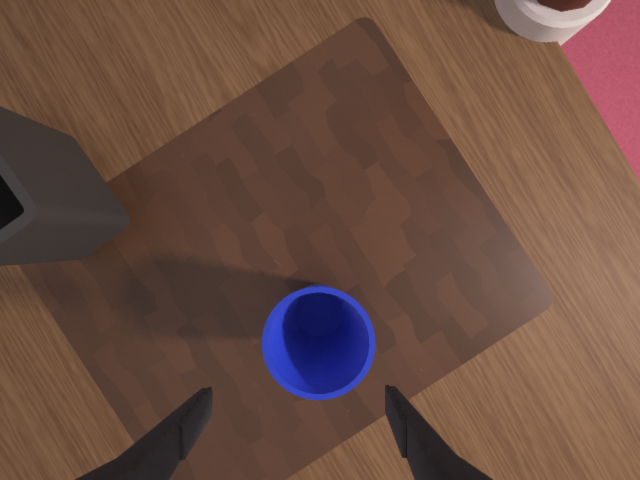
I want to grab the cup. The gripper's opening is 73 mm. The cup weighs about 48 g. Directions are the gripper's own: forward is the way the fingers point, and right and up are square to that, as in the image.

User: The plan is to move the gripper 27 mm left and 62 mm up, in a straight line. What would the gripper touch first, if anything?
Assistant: Nothing

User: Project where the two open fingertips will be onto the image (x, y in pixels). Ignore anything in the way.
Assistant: (146, 255) and (318, 253)

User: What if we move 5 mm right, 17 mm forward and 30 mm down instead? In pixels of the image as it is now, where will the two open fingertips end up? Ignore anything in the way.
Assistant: (236, 444) and (388, 442)

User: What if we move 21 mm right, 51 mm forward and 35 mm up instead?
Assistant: (278, 295) and (401, 293)

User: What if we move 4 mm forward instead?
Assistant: (216, 395) and (382, 393)

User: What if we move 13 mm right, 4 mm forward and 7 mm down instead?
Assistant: (245, 410) and (412, 408)

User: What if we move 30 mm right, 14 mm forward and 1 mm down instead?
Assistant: (287, 386) and (443, 384)

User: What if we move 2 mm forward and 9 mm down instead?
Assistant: (214, 419) and (384, 417)

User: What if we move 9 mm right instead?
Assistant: (234, 400) and (406, 398)
